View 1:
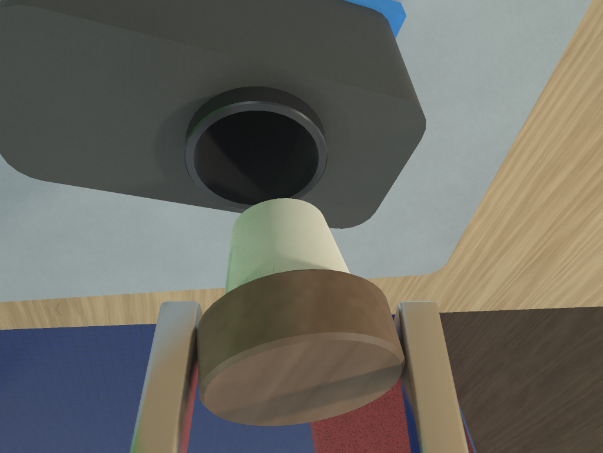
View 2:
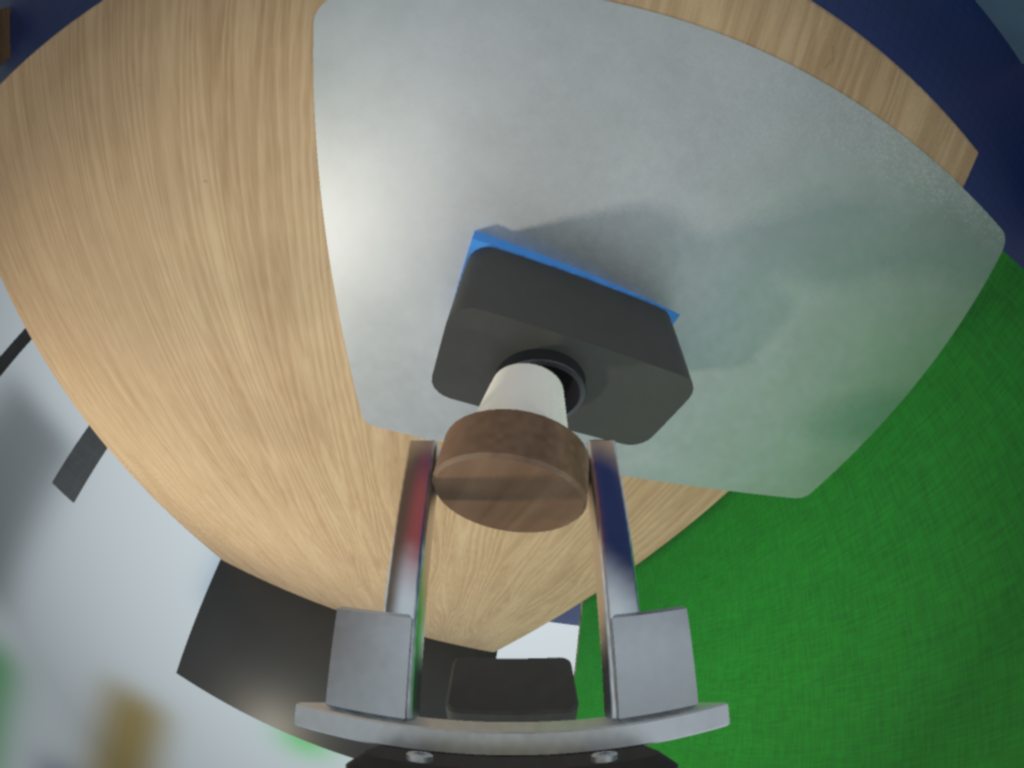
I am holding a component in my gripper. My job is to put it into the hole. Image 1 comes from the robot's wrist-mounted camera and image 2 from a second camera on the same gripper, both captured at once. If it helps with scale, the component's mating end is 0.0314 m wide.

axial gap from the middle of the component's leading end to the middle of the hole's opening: 11.4 mm
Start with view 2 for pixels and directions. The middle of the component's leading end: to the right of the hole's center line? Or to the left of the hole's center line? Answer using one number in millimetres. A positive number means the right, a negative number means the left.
-4.6
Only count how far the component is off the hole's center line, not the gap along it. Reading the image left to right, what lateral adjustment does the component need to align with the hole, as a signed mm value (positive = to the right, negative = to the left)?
+4.6 mm
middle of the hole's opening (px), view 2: (539, 394)
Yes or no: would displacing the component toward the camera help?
No
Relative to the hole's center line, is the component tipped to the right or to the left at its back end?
left
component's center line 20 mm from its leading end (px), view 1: (289, 294)
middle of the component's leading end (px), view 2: (527, 390)
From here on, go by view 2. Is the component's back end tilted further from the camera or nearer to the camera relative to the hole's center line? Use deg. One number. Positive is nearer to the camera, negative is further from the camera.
1
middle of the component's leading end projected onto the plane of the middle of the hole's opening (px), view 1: (276, 199)
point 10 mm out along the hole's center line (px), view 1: (257, 189)
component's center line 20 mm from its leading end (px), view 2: (519, 435)
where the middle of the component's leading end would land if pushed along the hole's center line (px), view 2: (528, 367)
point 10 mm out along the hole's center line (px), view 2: (538, 414)
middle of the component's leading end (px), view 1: (278, 230)
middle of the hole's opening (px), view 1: (256, 161)
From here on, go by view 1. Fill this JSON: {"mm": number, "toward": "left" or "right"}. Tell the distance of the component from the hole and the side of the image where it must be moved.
{"mm": 4.8, "toward": "left"}
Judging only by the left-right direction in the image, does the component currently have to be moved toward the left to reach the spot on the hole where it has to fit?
Yes
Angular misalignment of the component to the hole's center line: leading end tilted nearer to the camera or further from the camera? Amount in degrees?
nearer, 1 deg
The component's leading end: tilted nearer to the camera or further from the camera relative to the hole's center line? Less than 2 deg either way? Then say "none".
none
